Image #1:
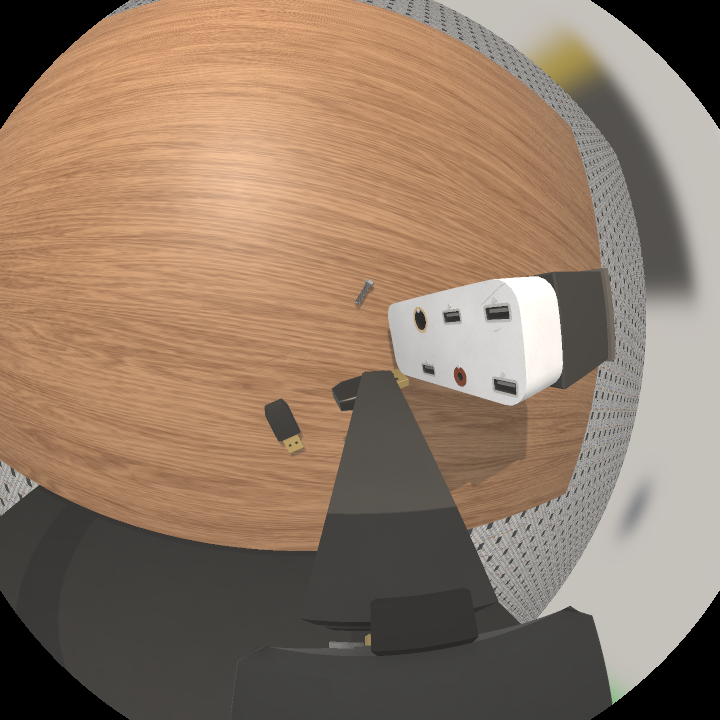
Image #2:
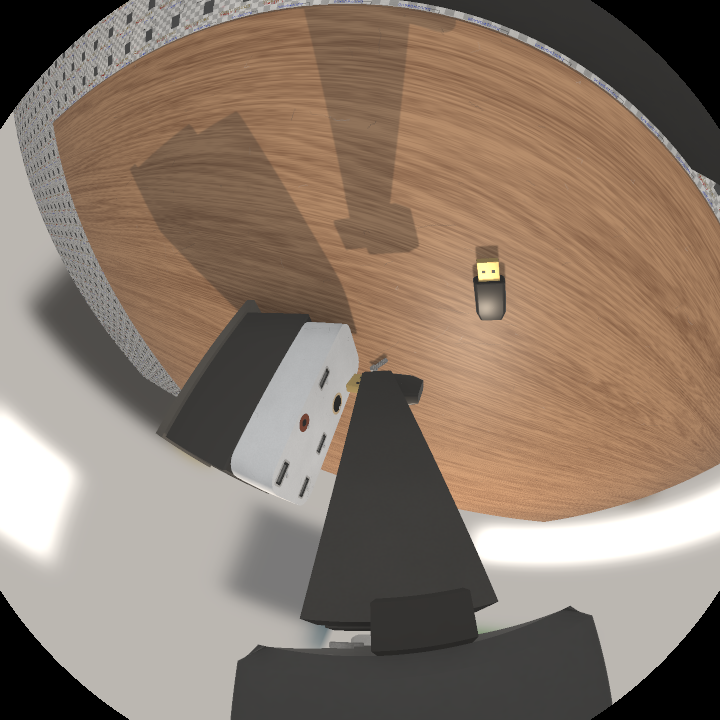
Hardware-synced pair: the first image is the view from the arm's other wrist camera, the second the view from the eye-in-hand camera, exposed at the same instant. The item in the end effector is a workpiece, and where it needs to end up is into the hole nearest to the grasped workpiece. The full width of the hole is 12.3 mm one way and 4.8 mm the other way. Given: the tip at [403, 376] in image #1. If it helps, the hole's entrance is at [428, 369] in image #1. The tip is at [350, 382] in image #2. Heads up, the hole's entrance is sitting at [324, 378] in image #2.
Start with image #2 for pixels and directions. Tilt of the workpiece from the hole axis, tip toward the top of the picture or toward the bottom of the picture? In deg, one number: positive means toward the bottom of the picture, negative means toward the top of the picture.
0.5

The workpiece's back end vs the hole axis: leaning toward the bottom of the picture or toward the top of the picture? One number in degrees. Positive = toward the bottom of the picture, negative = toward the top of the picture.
-0.5

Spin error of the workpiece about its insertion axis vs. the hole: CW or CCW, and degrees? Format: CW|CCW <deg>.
CW 21.6

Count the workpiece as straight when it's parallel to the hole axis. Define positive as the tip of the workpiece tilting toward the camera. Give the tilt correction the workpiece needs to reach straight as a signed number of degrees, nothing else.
2.8

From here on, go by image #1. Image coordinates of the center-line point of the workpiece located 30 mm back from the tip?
[352, 393]

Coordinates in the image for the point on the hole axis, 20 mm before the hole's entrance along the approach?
[397, 378]

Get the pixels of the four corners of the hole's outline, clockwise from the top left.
[422, 364], [433, 366], [434, 375], [423, 372]

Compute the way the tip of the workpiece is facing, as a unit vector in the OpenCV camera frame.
[0.92, -0.27, 0.28]

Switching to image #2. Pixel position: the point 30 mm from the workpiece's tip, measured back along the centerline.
[403, 389]

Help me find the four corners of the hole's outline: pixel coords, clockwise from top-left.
[326, 367], [329, 372], [321, 389], [319, 384]

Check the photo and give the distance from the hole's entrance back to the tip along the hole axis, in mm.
16.5 mm

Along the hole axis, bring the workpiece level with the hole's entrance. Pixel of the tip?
[324, 378]

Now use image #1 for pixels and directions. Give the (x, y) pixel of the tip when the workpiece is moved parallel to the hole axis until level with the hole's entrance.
[428, 369]
